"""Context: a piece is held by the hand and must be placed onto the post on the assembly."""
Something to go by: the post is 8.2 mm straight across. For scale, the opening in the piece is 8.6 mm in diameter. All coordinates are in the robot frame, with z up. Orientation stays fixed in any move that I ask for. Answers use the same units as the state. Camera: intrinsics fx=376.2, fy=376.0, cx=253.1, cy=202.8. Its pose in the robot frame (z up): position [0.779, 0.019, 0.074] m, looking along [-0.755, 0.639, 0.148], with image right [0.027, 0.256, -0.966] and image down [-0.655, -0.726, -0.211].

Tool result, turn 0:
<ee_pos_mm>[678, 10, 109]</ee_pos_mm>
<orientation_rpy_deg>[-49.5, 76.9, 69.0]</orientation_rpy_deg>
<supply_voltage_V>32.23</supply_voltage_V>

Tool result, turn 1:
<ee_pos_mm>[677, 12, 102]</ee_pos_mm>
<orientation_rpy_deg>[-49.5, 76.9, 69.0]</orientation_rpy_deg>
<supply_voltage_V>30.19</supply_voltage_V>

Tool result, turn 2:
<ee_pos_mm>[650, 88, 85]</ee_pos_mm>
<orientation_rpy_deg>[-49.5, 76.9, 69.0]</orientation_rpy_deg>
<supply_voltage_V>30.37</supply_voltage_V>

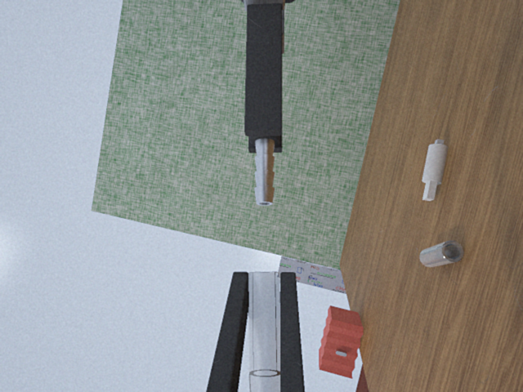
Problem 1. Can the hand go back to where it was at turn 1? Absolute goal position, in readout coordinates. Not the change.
[677, 12, 102]
